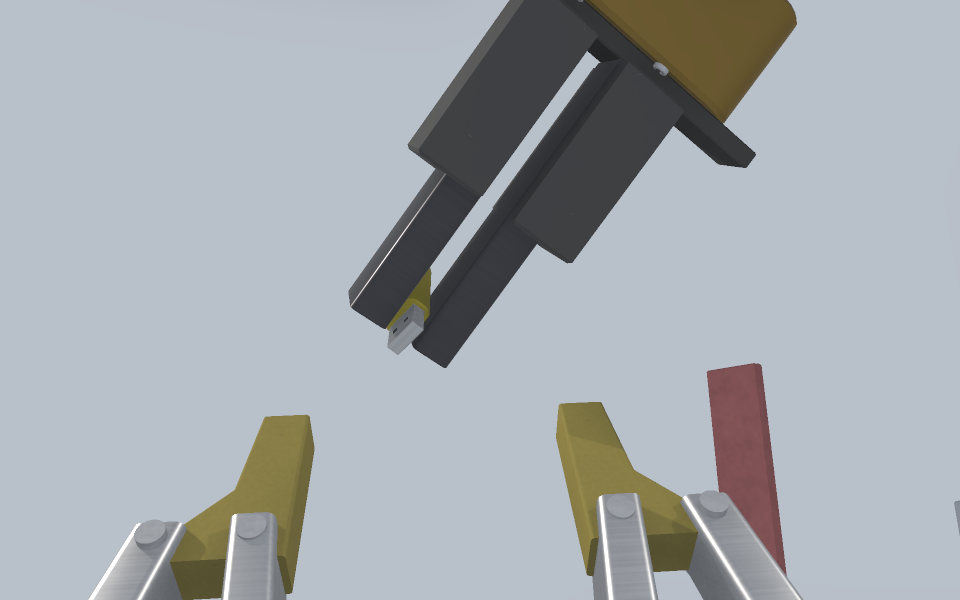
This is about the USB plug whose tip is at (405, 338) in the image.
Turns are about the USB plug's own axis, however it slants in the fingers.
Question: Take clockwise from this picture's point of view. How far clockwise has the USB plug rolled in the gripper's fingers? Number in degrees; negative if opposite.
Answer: 5
